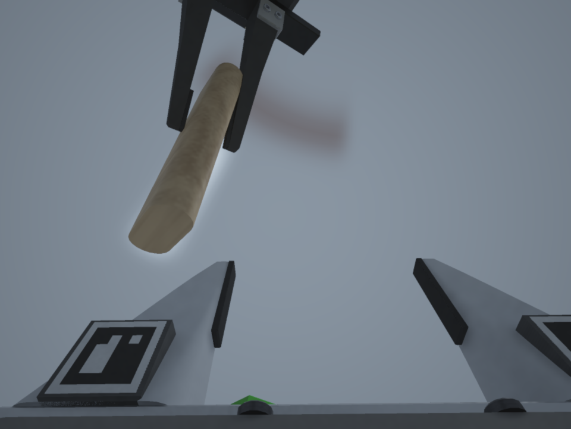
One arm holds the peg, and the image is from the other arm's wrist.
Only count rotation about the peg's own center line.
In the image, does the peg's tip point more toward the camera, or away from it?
Toward
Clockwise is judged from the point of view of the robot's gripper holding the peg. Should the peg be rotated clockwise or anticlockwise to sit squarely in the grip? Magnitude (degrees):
Clockwise, 7°
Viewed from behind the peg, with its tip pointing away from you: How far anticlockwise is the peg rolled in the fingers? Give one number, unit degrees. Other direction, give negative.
+7
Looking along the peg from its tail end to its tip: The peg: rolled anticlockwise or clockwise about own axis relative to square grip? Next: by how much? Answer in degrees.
Anticlockwise, 7°
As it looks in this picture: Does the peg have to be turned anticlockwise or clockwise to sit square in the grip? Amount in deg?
Anticlockwise, 7°
